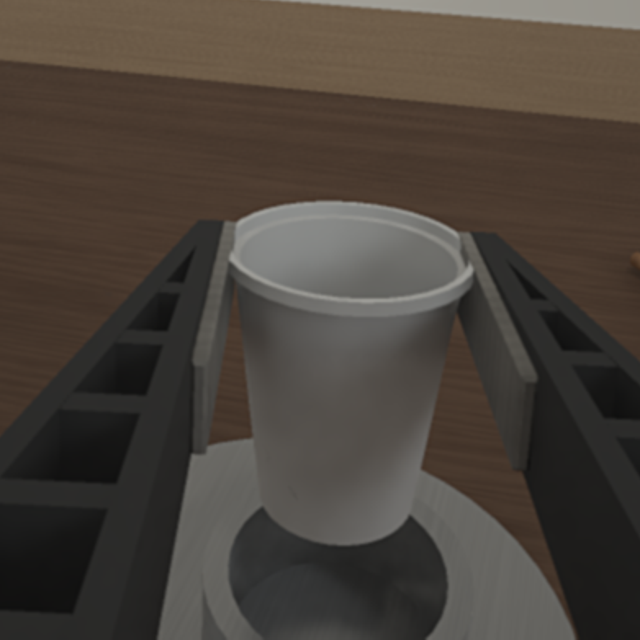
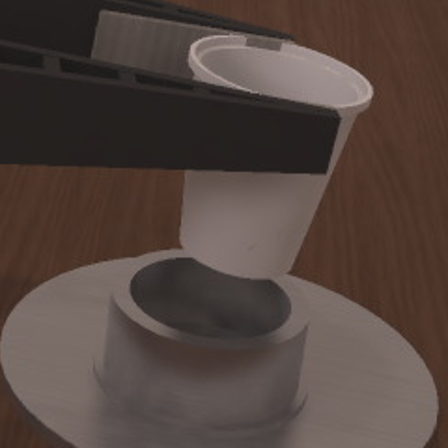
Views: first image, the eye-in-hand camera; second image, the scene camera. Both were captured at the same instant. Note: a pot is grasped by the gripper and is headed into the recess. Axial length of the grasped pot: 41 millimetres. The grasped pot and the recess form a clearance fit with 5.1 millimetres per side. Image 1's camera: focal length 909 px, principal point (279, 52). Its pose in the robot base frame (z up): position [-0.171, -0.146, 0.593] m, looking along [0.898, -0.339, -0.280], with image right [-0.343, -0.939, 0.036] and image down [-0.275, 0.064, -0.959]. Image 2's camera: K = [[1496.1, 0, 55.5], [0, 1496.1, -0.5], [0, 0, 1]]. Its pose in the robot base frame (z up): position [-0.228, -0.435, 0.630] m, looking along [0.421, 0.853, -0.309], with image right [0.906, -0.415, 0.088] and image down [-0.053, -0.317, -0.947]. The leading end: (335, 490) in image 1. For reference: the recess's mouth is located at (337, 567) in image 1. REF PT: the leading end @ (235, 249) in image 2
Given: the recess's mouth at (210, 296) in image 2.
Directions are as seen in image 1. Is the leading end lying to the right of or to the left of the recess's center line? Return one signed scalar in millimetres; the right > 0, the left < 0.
-1
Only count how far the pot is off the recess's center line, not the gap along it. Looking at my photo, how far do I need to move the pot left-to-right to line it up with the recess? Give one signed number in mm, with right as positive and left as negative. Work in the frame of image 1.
+1 mm
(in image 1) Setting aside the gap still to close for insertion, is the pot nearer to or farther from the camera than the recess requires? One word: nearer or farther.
farther
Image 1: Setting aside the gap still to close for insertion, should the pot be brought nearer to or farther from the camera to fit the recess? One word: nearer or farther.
nearer
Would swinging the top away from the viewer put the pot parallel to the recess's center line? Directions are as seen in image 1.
No
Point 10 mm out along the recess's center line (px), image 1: (341, 515)
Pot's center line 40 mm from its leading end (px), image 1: (348, 252)
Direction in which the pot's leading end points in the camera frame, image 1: [-0.04, 0.98, 0.19]
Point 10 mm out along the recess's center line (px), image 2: (215, 253)
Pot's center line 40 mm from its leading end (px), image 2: (279, 74)
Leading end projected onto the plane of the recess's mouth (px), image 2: (229, 295)
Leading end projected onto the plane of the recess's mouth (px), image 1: (331, 545)
